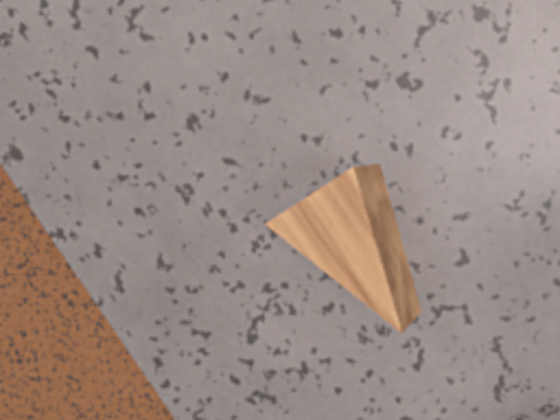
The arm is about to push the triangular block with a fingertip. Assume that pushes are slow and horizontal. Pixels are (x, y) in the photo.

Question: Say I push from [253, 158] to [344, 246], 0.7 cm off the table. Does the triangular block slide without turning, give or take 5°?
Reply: No.
